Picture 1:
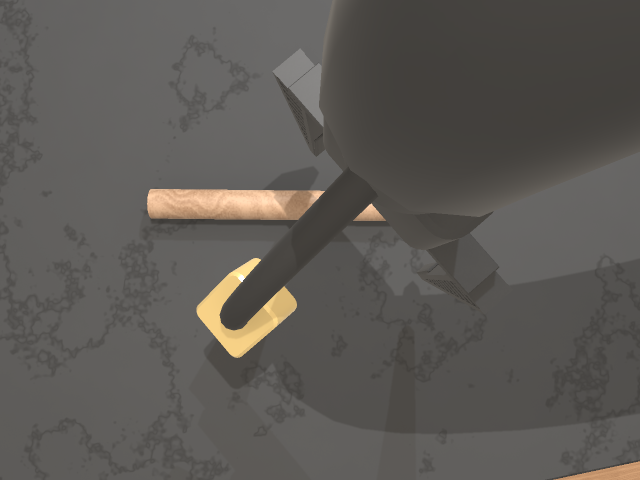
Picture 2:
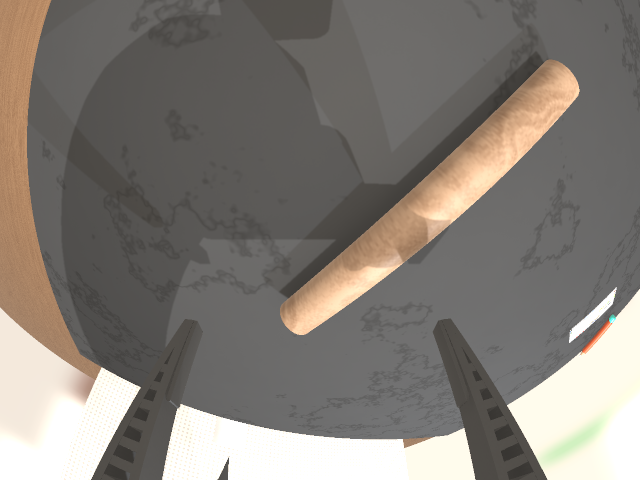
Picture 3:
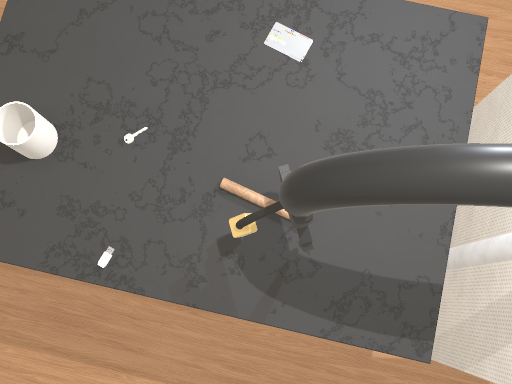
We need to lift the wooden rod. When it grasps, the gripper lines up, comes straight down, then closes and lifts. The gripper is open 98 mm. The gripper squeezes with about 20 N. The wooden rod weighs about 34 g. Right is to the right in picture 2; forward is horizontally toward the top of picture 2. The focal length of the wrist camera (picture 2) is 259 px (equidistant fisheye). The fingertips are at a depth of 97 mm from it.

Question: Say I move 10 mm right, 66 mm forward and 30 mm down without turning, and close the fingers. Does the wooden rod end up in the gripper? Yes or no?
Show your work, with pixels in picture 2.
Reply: Open fingertips: (211, 143) and (468, 149)
Their height above the table: 6 mm
Way in: a finger hits the wooden rod at (493, 171).
Answer: No

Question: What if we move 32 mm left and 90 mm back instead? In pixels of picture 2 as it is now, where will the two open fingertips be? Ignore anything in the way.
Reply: (203, 397) and (343, 406)

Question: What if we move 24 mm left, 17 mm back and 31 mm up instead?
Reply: (149, 397) and (385, 417)

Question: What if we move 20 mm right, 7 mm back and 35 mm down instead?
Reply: (260, 284) and (442, 280)

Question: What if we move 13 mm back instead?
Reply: (209, 343) and (426, 343)

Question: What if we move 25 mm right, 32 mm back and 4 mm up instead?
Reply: (268, 375) and (458, 363)
